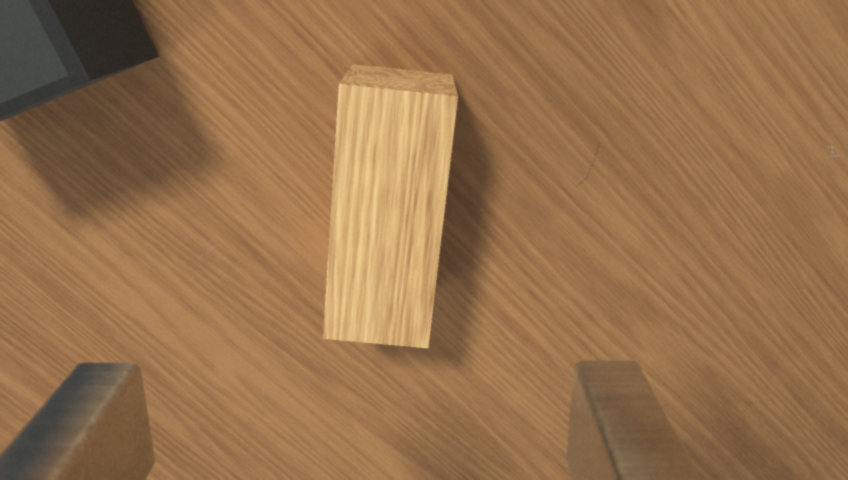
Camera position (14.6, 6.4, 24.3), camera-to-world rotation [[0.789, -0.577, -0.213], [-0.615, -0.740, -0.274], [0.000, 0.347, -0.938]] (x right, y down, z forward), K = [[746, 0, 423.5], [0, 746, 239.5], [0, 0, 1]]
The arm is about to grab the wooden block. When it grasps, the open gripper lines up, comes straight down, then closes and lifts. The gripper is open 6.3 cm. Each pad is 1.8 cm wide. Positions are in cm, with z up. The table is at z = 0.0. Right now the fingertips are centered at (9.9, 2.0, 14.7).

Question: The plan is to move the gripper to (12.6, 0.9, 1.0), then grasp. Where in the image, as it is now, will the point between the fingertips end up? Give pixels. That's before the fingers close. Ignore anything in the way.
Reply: (479, 149)

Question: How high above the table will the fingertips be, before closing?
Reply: 1.0 cm

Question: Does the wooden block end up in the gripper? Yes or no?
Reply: No
